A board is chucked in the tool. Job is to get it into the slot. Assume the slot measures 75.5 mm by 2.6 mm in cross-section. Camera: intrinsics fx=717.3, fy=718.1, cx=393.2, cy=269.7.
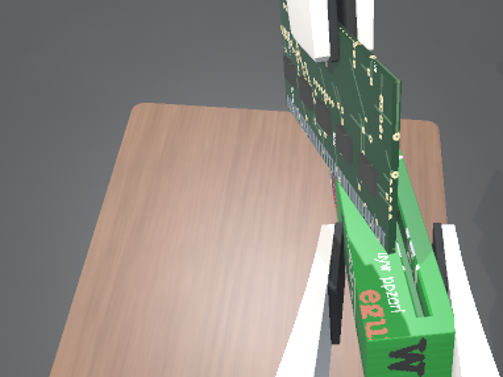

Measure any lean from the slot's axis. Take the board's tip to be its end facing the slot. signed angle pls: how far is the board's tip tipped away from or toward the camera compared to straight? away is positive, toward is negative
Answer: -2.4°
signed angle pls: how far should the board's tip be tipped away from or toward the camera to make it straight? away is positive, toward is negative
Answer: +2.4°
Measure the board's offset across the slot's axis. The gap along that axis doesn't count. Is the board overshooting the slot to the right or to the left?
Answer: left
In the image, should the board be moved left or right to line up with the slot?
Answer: Right
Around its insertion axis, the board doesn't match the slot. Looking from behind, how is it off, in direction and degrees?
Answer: Counter-clockwise by 13.2°
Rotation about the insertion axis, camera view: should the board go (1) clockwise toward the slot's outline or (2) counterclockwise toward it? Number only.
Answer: 1
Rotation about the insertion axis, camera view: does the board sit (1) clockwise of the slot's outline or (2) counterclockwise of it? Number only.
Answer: 2
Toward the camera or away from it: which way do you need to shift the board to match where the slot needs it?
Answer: Toward
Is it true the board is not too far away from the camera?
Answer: No
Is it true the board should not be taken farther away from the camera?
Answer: Yes
